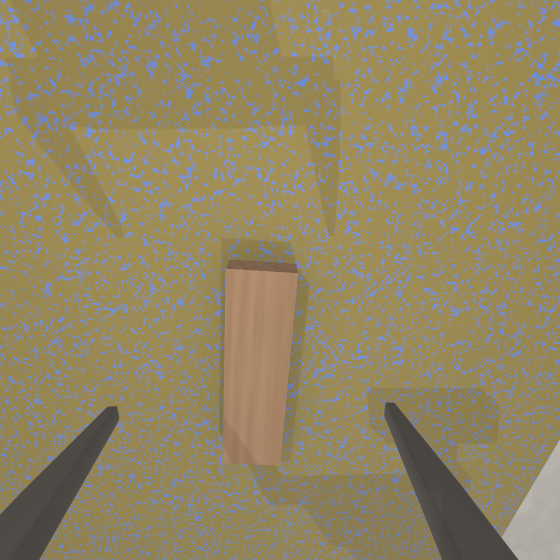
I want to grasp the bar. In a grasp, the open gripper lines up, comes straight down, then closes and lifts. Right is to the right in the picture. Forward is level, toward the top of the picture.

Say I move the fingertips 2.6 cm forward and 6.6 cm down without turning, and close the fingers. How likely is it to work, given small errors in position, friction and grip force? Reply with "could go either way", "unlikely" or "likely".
likely

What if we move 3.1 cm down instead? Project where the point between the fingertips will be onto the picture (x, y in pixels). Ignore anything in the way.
(256, 364)

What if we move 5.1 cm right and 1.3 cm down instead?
(375, 386)

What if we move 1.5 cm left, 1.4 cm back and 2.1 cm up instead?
(205, 489)

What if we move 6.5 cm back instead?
(256, 529)
